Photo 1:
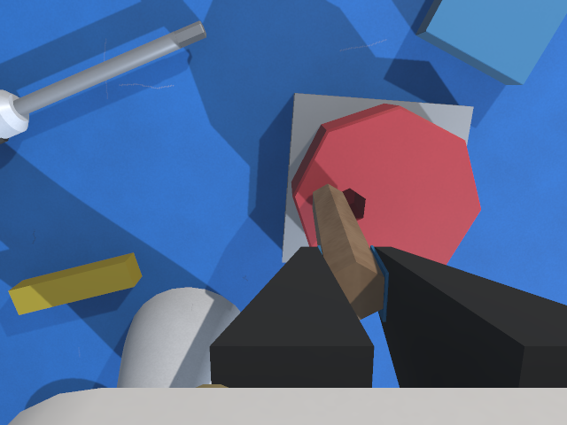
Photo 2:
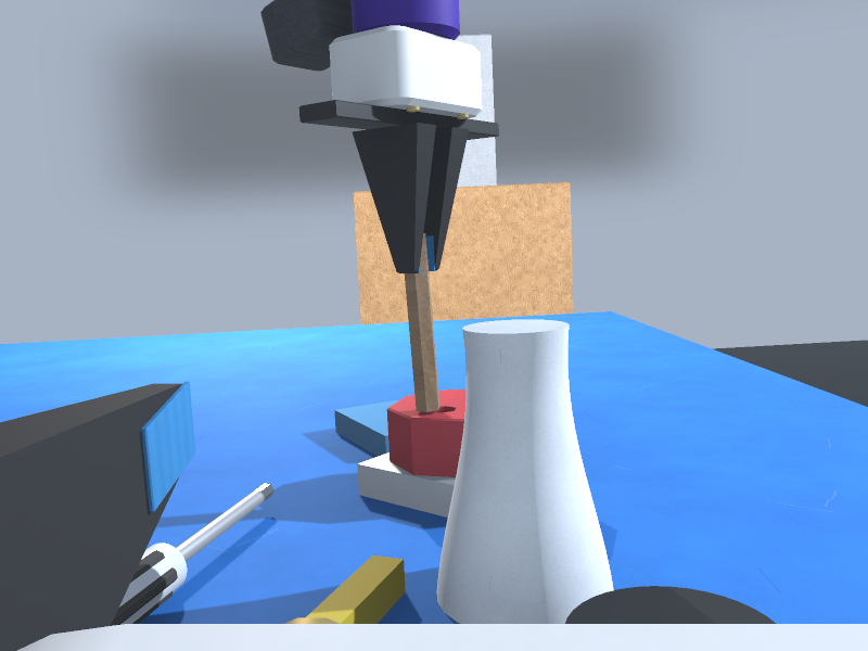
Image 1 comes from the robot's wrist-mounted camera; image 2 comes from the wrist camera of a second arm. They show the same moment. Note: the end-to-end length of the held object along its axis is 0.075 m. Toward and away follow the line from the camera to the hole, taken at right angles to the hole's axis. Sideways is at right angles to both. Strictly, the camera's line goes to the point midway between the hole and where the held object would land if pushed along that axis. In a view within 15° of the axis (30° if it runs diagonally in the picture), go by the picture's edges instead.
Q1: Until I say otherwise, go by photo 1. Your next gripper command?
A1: Turn the held object 4° clockwise, as seen from its tail end. Shift the held object 5.0 mm to the right and 5.3 mm away from the viewer. Then guide it straight in.
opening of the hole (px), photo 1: (347, 207)
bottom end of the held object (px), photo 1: (327, 200)
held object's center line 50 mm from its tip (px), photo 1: (341, 248)
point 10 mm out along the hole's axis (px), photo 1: (351, 215)
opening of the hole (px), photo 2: (442, 409)
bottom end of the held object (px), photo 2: (428, 408)
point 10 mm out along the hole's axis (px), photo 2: (441, 386)
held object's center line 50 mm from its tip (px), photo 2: (418, 292)
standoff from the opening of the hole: 1.4 mm
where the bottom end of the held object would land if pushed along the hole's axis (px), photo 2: (428, 412)
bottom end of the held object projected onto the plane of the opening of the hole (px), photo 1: (327, 199)
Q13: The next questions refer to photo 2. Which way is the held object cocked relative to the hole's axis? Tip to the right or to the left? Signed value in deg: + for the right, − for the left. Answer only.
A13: 2
